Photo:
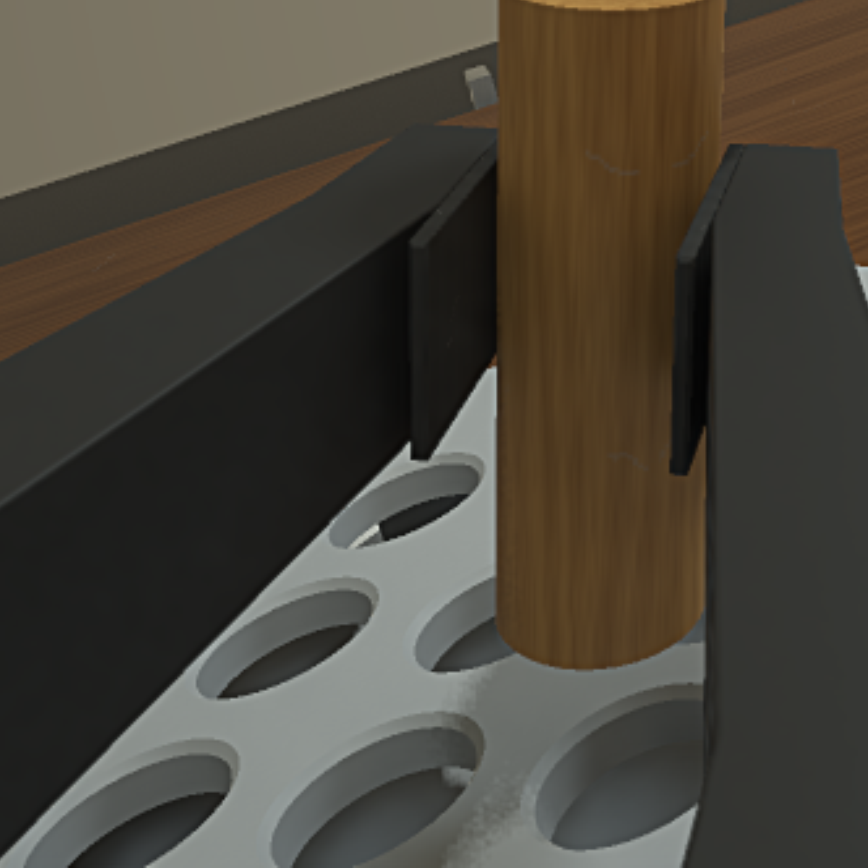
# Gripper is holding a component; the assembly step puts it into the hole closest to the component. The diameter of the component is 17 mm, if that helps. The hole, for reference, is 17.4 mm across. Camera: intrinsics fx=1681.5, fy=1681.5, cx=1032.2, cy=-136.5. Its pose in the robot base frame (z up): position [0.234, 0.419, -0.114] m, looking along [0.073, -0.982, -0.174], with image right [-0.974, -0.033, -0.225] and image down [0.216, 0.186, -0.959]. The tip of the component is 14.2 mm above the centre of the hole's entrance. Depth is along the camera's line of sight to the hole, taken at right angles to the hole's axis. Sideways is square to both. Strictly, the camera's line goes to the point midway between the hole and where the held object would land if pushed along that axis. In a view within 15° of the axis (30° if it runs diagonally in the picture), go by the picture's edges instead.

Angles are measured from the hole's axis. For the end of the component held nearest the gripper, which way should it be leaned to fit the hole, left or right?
left
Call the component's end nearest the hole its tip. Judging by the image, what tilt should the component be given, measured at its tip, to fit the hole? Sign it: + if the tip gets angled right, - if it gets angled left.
15°
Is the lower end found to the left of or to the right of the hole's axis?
Right
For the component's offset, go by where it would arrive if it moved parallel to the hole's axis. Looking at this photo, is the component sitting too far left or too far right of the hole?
It's sitting too far right.
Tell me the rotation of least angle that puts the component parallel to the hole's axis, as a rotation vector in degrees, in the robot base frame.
[0, 17, 0]
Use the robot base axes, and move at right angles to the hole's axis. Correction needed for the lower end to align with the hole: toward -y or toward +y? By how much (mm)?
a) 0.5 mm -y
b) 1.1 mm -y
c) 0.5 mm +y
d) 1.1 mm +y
d
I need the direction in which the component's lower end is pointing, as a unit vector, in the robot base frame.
[0.29, 0.00, -0.96]
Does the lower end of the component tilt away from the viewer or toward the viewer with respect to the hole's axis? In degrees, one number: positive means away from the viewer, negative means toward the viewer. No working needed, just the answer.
8
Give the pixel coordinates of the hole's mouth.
(635, 761)
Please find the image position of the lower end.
(601, 602)
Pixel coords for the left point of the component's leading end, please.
(495, 623)
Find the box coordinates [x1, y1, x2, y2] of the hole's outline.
[531, 690, 736, 841]
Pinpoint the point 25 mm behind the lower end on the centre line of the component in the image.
(607, 323)
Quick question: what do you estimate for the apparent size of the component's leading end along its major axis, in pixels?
211
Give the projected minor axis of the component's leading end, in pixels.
125
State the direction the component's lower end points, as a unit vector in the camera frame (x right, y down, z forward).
[-0.07, 0.98, 0.19]
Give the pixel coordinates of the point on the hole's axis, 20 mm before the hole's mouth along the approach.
(570, 550)
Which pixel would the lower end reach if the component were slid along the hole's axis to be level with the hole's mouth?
(647, 750)
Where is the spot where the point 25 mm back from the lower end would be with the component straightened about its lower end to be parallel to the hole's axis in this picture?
(517, 328)
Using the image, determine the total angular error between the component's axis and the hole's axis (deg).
17
